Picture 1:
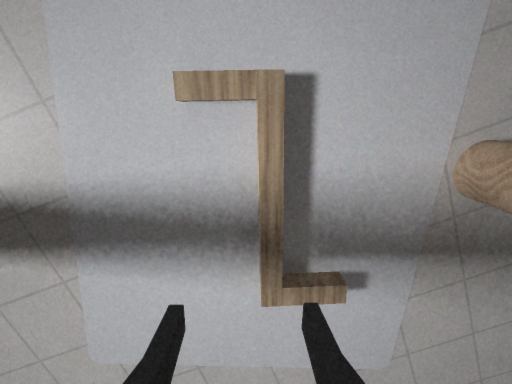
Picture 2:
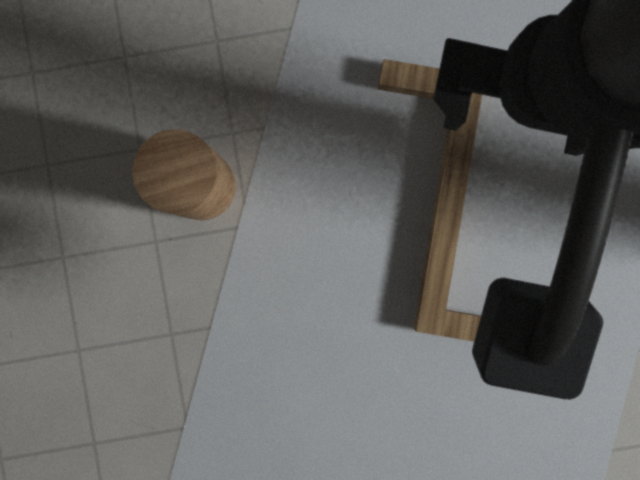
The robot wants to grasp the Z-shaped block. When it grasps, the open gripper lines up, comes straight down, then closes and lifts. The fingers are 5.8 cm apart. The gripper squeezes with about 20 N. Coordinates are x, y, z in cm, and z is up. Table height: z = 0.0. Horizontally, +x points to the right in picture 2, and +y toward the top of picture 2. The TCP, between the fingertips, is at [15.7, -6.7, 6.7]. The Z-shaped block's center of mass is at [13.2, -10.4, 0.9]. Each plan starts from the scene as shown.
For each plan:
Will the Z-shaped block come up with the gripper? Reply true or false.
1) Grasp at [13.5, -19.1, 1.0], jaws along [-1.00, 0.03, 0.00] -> false
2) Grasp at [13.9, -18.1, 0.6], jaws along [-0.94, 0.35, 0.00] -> false
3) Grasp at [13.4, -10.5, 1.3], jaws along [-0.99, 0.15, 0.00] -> true
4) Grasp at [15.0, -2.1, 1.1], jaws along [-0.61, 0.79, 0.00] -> false
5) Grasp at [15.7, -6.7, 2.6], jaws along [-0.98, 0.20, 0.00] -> false
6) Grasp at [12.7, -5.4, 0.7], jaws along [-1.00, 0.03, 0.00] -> true
